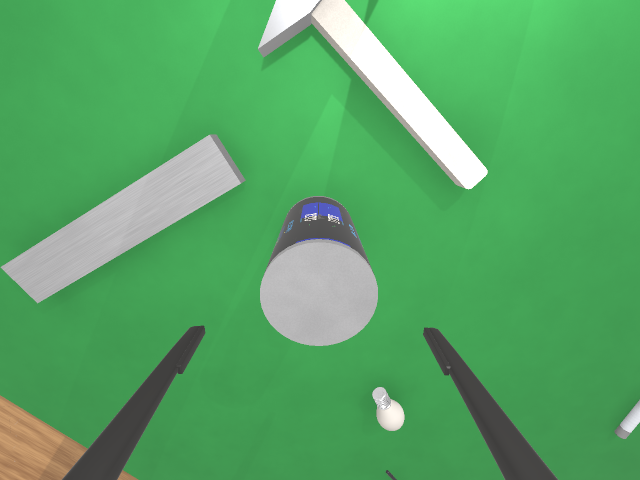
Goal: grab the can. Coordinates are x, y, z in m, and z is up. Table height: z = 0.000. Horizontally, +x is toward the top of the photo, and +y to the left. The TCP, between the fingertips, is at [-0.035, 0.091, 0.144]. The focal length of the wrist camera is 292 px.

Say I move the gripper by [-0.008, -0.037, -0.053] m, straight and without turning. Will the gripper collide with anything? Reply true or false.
true
